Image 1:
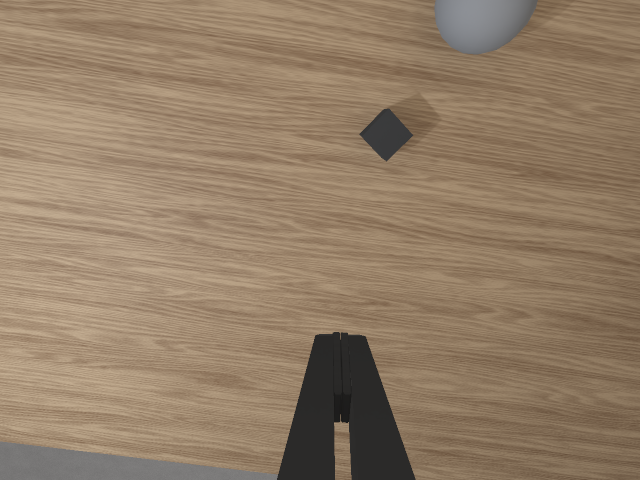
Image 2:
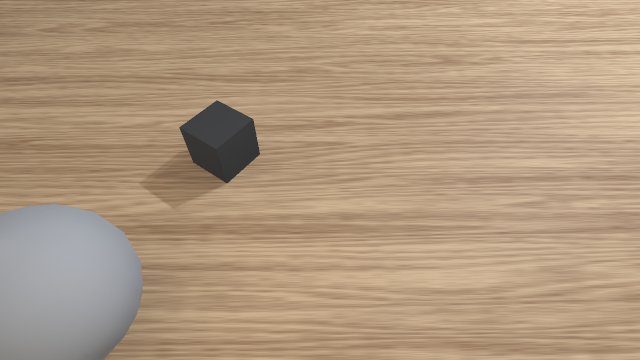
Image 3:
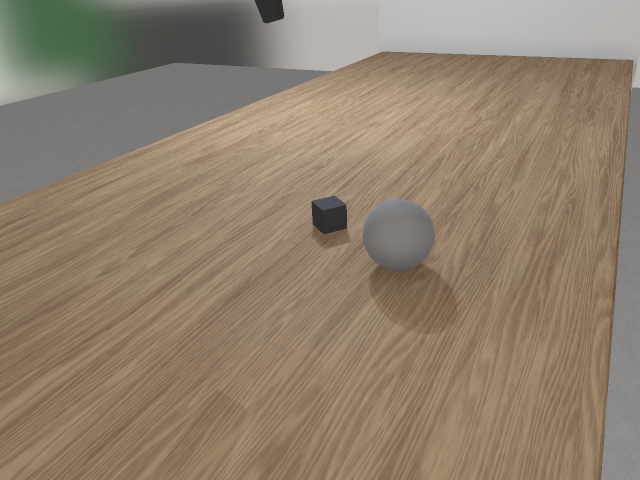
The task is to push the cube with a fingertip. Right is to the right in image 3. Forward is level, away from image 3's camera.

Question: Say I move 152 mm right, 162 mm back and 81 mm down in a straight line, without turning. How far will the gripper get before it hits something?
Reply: All the way
